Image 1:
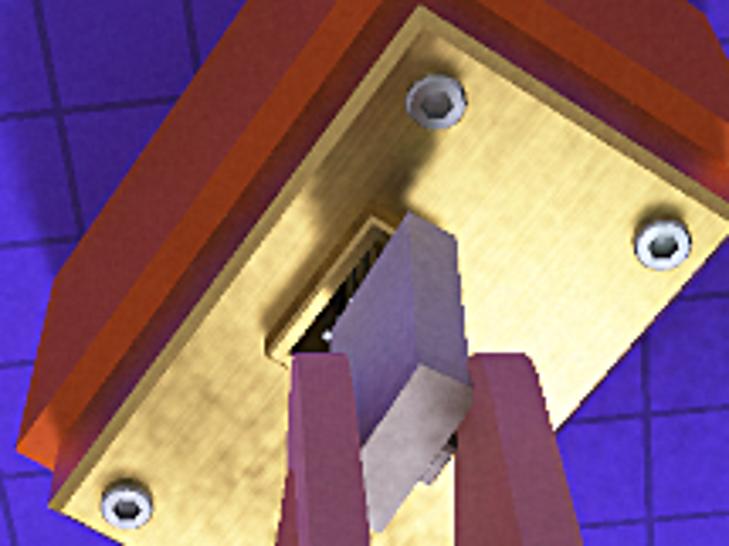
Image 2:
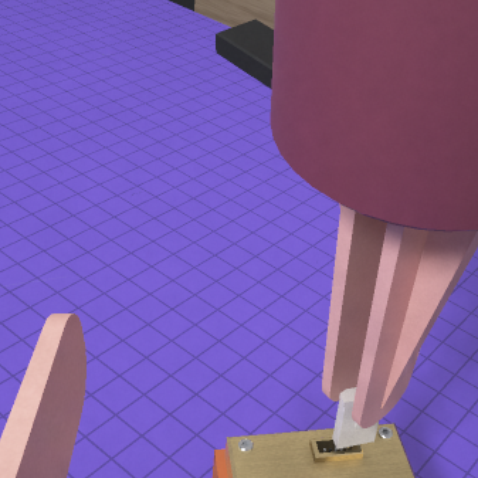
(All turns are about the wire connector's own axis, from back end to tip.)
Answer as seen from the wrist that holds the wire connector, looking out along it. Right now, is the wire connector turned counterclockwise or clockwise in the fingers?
Clockwise
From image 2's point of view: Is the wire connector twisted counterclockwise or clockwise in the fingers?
Clockwise
